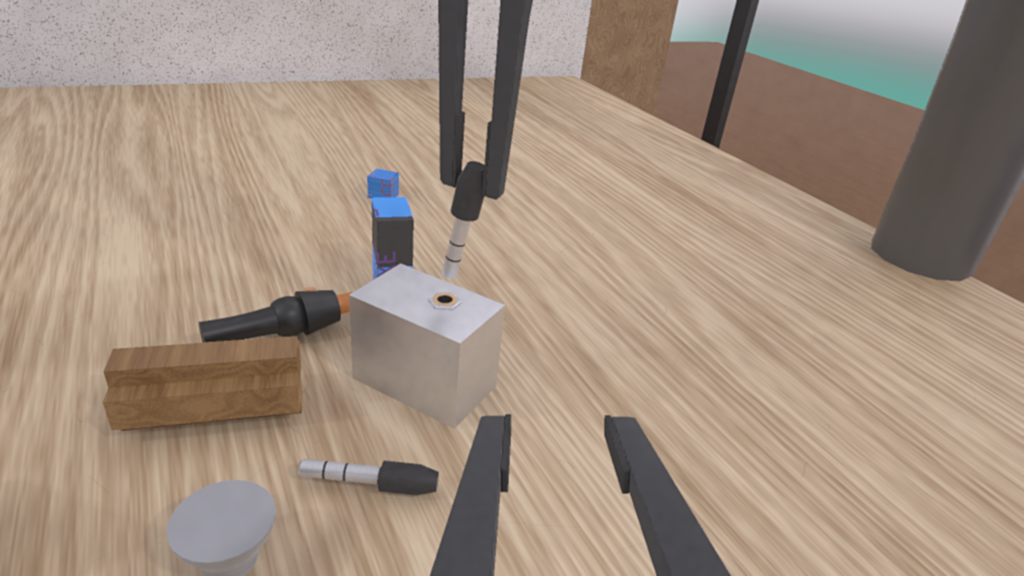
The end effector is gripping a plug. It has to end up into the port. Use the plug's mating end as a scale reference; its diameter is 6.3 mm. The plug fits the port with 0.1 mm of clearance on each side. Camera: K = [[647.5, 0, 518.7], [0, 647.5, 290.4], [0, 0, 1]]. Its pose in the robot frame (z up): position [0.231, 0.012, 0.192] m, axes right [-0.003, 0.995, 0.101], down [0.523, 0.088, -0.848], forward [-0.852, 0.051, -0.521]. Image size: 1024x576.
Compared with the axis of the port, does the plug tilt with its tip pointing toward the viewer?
no
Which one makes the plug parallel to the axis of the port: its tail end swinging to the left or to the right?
left
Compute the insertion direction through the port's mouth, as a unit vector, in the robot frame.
[0.00, 0.00, -1.00]
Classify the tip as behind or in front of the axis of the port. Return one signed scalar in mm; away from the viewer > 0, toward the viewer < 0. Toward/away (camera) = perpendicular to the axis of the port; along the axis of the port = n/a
+1
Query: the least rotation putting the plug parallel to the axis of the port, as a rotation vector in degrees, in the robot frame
[9, -5, 0]
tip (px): (448, 275)
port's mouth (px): (444, 299)
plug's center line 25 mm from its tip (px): (461, 224)
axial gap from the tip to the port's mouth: 11 mm
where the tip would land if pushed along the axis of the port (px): (447, 297)
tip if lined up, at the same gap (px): (446, 276)
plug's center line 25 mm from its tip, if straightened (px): (451, 220)
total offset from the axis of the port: 2 mm
